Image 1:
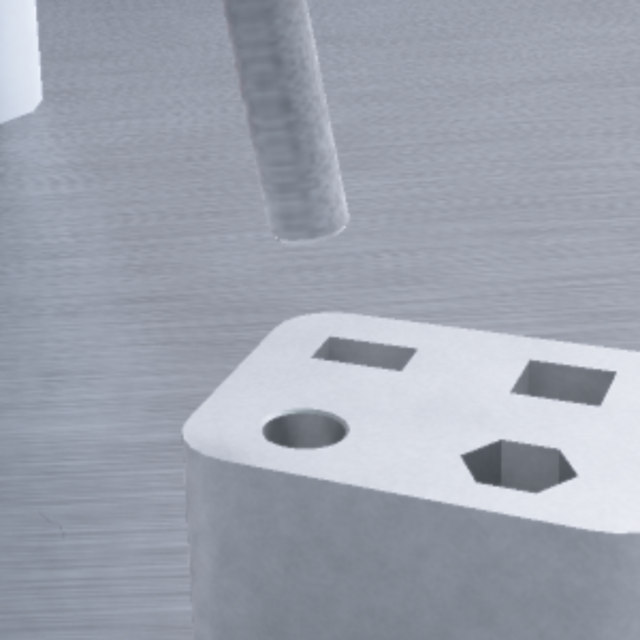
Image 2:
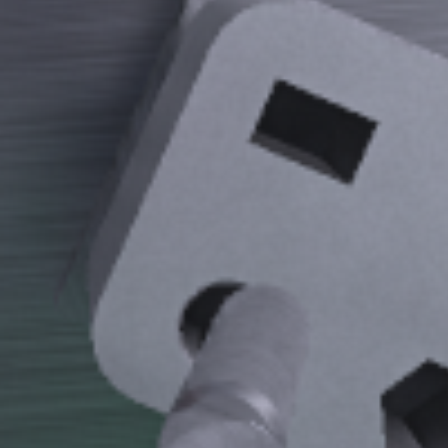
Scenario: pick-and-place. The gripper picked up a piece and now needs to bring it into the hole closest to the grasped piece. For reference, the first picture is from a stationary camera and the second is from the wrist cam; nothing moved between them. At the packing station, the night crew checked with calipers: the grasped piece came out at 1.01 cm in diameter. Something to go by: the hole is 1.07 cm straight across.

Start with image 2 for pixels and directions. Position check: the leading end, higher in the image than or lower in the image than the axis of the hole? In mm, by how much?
Higher, 4.8 mm
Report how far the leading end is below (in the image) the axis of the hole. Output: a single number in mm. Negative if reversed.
-4.8
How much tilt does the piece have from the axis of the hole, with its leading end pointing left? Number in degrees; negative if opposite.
-9.1
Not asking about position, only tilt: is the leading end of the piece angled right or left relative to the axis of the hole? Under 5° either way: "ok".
Right
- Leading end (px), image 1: (310, 232)
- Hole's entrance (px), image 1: (303, 428)
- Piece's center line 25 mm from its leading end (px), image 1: (273, 47)
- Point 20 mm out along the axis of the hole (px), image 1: (299, 285)
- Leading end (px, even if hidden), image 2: (263, 330)
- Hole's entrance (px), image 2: (226, 329)
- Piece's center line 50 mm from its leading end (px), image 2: (223, 440)
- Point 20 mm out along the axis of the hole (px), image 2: (240, 364)
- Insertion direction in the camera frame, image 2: [0.00, -0.12, 0.99]
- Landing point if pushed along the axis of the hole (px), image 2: (242, 289)
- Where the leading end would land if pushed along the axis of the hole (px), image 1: (315, 411)
